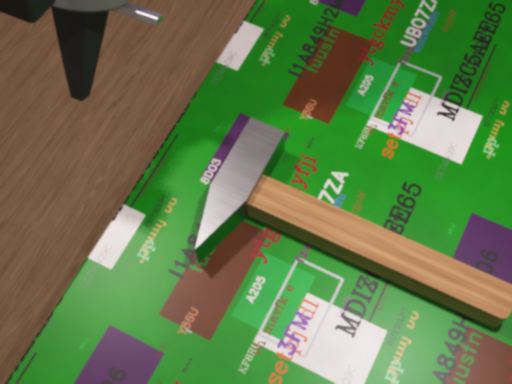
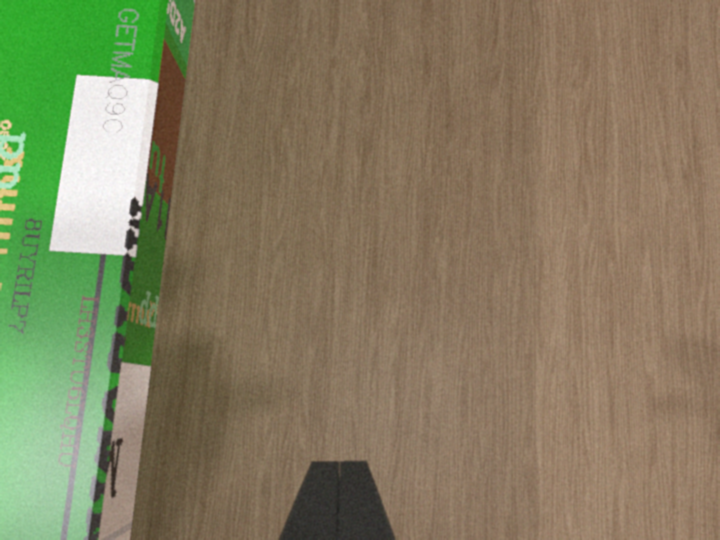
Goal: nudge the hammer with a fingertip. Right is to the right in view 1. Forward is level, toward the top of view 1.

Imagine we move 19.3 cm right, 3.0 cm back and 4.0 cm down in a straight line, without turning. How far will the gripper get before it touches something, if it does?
About 13.2 cm
